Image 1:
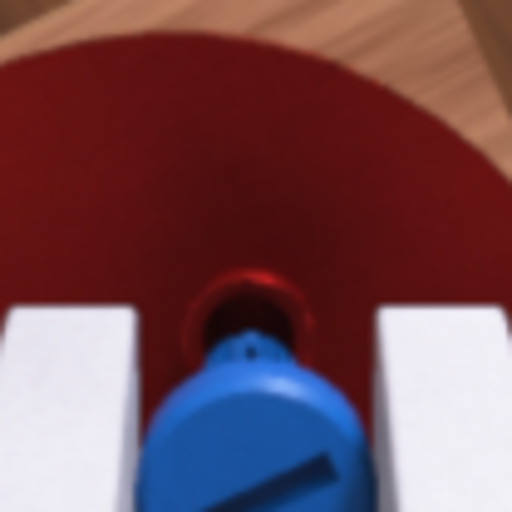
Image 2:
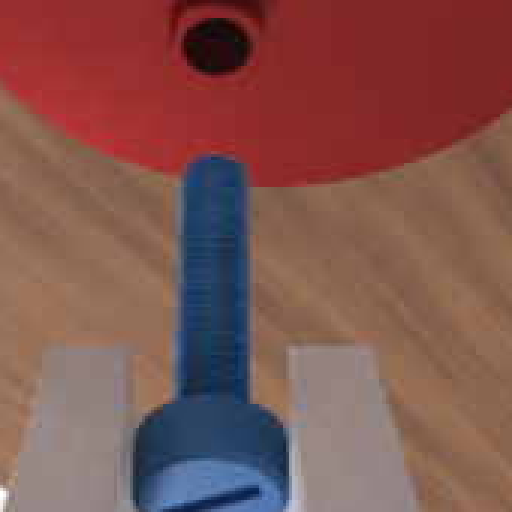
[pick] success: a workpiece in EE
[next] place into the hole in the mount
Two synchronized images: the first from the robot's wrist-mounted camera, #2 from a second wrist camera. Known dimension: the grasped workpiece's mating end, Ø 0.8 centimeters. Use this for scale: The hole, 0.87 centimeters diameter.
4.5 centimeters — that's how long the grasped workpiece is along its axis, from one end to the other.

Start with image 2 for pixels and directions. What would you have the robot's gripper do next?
It's lined up and straight, so guide it straight in.
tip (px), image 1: [250, 383]
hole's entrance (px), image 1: [248, 341]
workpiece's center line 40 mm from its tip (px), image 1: [255, 483]
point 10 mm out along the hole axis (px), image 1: [248, 358]
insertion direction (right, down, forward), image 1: [0.00, -0.20, 0.98]
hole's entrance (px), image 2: [216, 47]
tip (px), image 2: [214, 178]
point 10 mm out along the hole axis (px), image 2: [216, 99]
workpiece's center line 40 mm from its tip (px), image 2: [210, 458]
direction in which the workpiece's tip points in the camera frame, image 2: [0.01, -0.79, 0.61]
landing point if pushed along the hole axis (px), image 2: [214, 48]
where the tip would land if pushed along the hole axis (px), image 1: [251, 340]
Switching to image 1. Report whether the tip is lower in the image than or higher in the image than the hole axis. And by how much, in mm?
0 mm
